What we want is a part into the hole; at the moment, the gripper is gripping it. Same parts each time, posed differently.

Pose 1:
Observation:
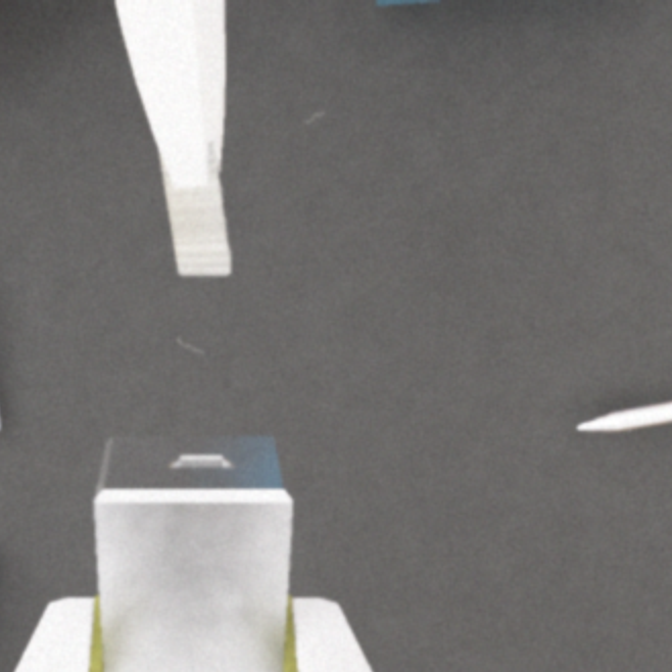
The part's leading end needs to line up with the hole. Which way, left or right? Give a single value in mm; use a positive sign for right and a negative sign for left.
-1
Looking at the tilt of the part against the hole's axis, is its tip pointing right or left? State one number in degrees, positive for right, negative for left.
8.9
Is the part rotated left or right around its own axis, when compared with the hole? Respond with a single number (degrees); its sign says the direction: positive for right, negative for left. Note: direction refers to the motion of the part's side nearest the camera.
-29.9

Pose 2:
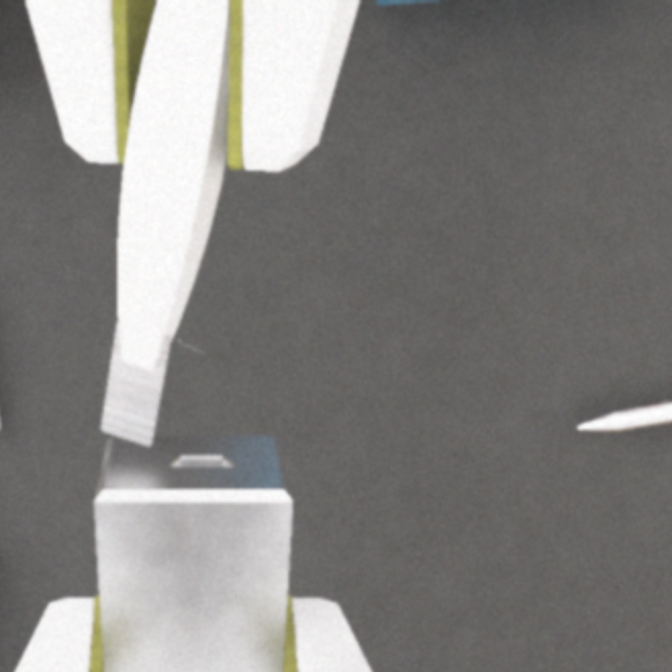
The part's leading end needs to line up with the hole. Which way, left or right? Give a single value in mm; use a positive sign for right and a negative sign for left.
7
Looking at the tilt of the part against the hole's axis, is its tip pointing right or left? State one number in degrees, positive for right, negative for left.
-11.0
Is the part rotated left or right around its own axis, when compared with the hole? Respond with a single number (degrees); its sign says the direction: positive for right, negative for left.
-20.3

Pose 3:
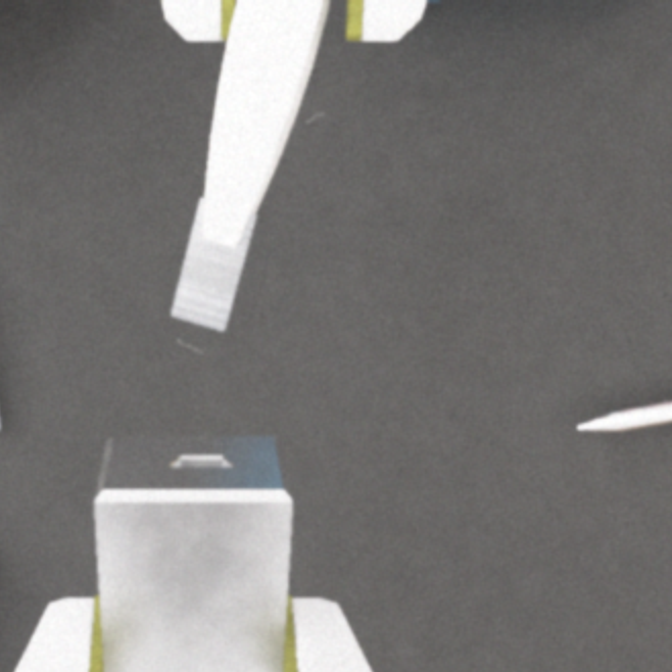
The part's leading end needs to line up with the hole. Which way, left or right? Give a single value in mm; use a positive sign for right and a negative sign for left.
0
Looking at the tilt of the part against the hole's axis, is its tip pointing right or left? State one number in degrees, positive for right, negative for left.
-15.3
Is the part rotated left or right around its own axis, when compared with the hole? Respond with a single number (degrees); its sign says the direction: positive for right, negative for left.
-11.7

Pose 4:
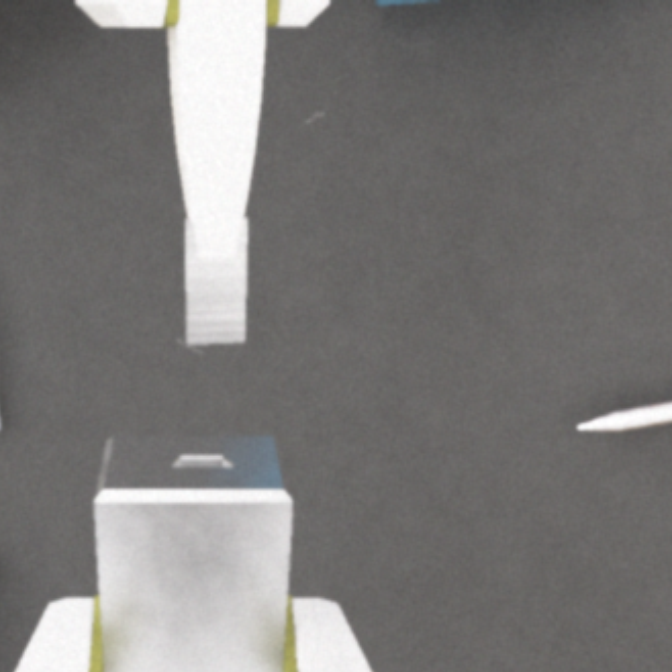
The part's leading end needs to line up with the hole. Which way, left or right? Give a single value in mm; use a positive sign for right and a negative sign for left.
-1
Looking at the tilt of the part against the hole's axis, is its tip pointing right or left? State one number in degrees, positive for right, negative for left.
0.4
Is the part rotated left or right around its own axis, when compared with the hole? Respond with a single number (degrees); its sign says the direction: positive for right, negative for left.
7.8
